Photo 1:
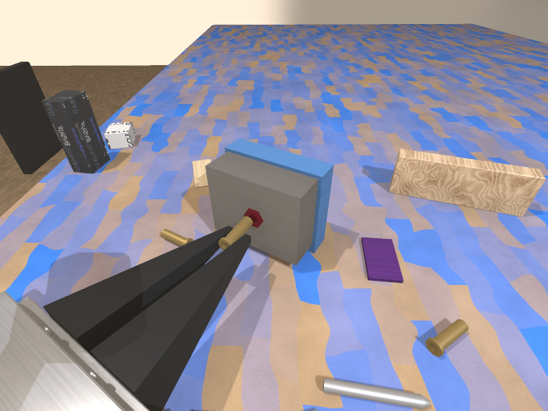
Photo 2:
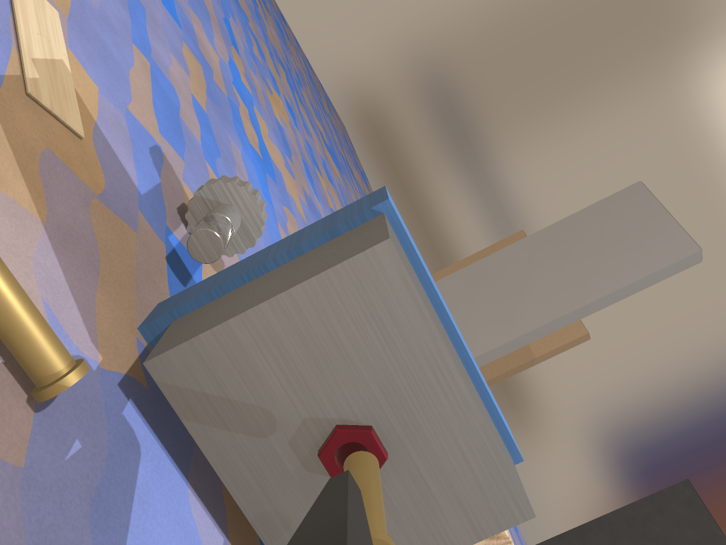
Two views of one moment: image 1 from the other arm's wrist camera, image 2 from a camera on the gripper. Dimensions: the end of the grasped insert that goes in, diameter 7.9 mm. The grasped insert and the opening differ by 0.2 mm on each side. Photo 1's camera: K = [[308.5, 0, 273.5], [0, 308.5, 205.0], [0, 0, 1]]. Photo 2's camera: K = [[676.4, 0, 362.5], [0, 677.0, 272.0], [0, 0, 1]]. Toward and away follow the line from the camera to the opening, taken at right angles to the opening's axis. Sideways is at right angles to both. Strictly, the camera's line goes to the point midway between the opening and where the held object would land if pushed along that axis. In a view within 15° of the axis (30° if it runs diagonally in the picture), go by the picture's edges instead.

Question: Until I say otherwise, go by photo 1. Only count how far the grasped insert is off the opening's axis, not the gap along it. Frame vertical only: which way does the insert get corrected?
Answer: Toward the bottom
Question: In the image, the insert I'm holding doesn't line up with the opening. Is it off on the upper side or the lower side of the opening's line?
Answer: upper
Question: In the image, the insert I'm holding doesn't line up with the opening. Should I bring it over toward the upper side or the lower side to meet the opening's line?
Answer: lower
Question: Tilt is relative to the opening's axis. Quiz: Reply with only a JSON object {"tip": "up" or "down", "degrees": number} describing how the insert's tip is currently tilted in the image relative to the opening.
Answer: {"tip": "up", "degrees": 3}
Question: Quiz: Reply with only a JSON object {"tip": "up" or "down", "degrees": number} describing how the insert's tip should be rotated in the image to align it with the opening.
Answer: {"tip": "down", "degrees": 3}
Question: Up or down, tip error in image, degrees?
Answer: Up 3°
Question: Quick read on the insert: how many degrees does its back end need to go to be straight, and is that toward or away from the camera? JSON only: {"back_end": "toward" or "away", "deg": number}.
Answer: {"back_end": "away", "deg": 2}
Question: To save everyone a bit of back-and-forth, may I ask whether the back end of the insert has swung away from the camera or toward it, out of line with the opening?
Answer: Toward
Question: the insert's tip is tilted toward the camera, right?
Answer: no
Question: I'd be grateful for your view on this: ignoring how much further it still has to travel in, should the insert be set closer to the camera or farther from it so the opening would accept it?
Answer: farther
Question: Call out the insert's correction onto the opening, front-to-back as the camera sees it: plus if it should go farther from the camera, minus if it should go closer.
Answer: +2 mm
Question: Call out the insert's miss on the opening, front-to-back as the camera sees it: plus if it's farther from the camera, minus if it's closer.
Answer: -2 mm
